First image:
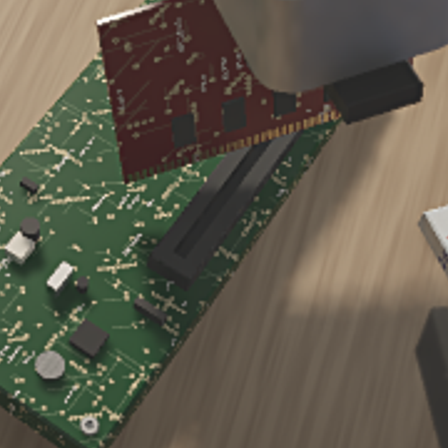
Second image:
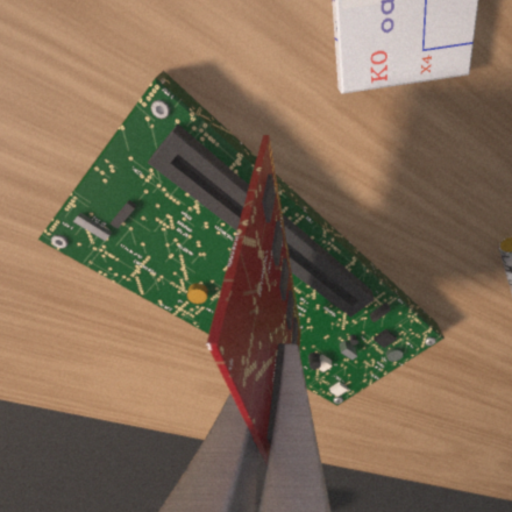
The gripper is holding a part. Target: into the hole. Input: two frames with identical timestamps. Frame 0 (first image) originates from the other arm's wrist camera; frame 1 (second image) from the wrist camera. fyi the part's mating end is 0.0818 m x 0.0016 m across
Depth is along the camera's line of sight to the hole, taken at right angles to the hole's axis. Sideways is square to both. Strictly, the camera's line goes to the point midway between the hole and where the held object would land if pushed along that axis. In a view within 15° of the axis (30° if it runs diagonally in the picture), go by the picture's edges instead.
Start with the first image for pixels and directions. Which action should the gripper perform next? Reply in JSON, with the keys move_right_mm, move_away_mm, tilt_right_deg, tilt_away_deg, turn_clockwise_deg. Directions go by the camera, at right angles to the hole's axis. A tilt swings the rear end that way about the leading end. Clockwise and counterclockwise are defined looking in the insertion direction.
{"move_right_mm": -1.3, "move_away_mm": 1.5, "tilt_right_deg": 12, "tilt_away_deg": -2, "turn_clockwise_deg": -39}
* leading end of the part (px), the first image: (266, 138)
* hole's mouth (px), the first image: (257, 149)
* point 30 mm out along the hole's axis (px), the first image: (277, 86)
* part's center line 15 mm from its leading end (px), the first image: (265, 103)
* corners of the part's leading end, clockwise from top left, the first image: (129, 178), (400, 94), (402, 98), (131, 182)
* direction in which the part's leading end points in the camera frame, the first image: [0.20, 0.63, 0.75]
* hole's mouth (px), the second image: (279, 243)
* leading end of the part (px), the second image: (286, 255)
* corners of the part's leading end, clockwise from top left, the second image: (264, 142), (270, 141), (300, 326), (296, 326)
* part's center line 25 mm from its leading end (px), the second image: (279, 314)
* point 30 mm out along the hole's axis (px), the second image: (283, 299)
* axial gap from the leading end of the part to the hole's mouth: 8.1 mm
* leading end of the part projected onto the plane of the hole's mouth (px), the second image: (285, 242)
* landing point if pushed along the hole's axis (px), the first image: (260, 154)
